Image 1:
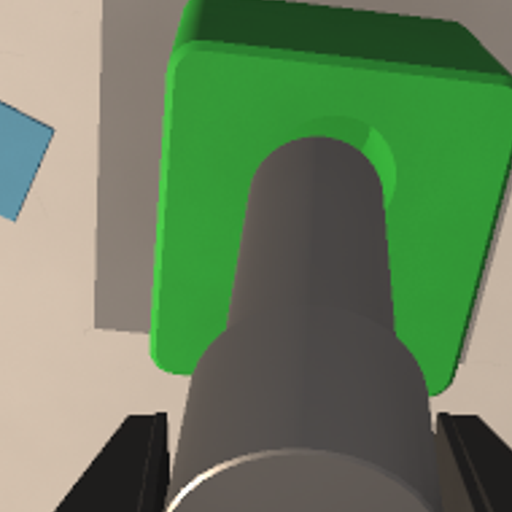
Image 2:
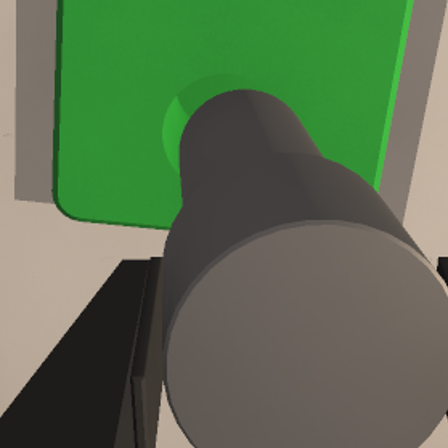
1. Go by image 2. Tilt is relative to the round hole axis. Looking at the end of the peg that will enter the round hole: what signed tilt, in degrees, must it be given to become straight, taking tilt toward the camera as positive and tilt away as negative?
5°
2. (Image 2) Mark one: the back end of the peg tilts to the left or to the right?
right
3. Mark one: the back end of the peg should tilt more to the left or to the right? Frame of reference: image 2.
left
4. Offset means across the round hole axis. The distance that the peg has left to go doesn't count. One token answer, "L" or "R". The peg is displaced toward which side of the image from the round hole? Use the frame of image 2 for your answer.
R
